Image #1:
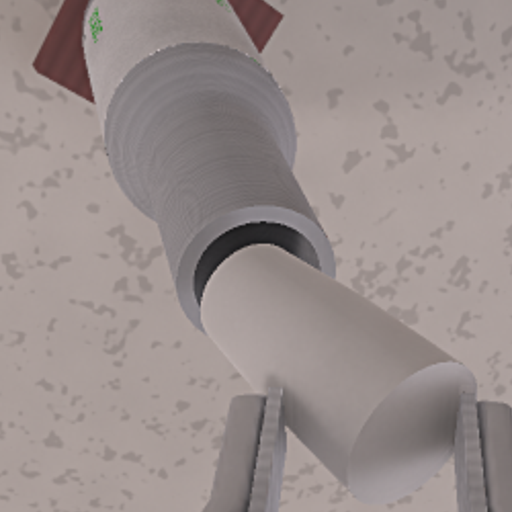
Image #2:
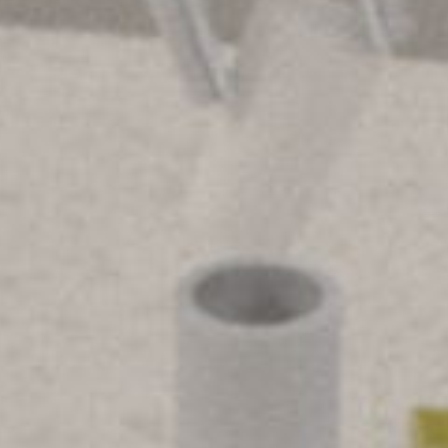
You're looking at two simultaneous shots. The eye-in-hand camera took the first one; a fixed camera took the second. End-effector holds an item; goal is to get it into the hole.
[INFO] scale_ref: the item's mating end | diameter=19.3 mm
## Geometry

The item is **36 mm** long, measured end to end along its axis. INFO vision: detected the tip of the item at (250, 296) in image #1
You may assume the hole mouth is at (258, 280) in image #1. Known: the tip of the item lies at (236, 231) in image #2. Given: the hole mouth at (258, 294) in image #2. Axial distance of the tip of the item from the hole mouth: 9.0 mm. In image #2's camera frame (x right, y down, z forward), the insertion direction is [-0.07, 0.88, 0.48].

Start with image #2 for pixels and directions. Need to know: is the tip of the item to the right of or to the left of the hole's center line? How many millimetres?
3 mm left

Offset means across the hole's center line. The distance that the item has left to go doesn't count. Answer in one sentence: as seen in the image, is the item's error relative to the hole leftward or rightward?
Its error is leftward.
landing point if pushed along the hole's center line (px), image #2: (236, 284)
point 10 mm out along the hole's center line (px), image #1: (273, 317)
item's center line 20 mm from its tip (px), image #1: (336, 369)

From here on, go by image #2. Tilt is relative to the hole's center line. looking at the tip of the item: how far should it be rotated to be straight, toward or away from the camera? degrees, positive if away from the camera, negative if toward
+2°

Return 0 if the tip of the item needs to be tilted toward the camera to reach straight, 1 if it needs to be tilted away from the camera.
1
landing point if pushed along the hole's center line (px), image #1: (237, 263)
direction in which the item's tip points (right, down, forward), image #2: [-0.41, 0.83, 0.37]
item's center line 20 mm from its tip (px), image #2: (286, 114)
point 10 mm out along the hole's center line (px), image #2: (258, 234)

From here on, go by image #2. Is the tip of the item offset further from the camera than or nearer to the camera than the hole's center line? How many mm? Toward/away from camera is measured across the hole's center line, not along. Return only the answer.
3 mm further

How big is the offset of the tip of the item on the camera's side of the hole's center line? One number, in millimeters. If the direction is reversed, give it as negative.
-3
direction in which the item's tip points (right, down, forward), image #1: [-0.63, -0.56, 0.54]

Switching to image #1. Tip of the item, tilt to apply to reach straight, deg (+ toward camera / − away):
-6°
